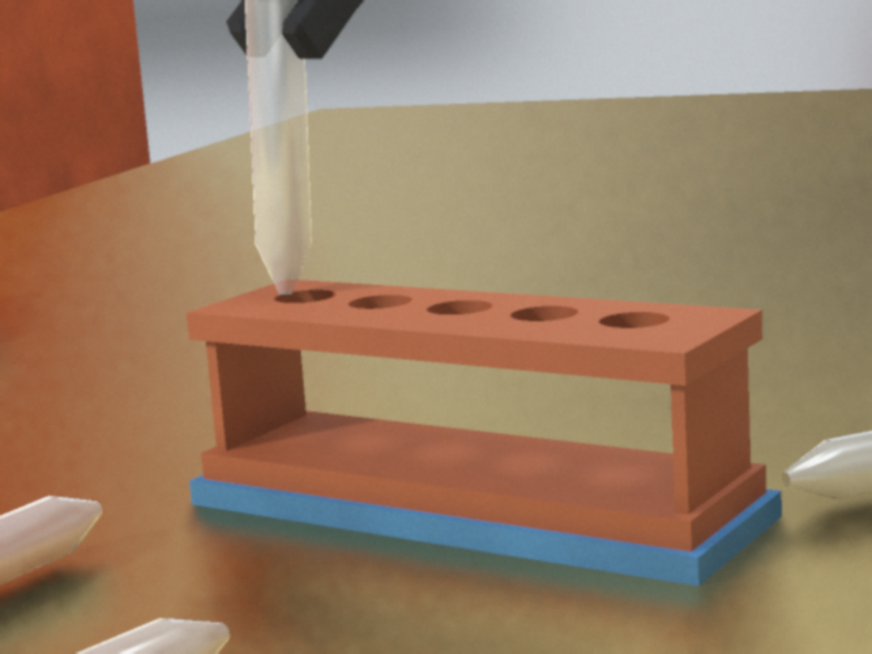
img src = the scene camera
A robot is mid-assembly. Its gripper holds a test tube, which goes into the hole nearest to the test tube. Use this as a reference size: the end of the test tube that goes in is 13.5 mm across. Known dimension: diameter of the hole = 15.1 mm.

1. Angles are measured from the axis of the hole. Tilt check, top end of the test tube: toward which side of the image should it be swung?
Left
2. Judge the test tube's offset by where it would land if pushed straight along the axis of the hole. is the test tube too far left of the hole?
yes
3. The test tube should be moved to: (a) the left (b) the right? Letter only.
b
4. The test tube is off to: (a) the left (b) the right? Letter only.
a
